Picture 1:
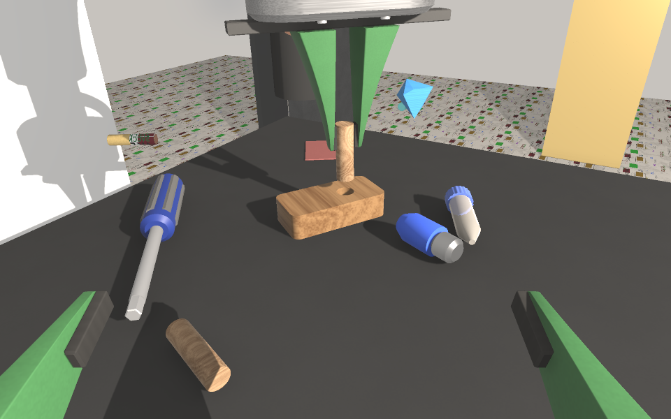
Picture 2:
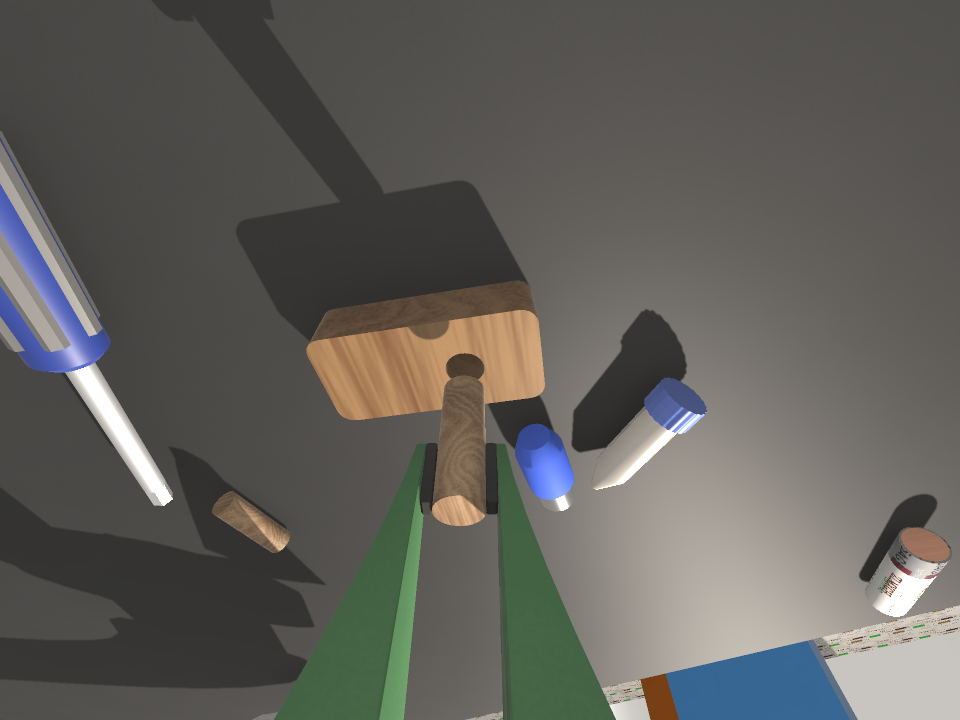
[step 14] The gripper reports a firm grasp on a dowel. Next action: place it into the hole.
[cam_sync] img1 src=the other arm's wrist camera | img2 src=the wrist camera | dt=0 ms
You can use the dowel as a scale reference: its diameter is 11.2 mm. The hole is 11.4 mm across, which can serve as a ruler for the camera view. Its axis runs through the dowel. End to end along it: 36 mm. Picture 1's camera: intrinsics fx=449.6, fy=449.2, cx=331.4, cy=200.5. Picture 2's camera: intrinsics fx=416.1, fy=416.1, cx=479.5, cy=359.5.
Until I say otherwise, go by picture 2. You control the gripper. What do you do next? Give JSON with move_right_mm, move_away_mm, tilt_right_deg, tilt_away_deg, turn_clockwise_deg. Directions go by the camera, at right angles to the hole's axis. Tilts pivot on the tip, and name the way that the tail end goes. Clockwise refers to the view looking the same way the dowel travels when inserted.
{"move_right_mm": 0.0, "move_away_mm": 0.0, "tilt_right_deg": 0, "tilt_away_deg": 0, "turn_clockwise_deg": 0}
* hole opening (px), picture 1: (345, 191)
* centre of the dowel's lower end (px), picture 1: (345, 178)
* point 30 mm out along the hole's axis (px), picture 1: (344, 148)
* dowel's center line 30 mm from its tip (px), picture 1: (344, 133)
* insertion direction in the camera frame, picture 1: [0.02, 0.88, 0.47]
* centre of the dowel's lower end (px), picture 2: (464, 391)
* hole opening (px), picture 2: (464, 368)
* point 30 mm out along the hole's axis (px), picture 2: (462, 449)
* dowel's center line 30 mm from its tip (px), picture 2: (460, 484)
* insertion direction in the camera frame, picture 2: [-0.01, -0.62, 0.79]
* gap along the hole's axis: 9.6 mm
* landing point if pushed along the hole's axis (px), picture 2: (465, 368)
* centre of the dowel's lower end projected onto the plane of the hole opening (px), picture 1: (345, 191)
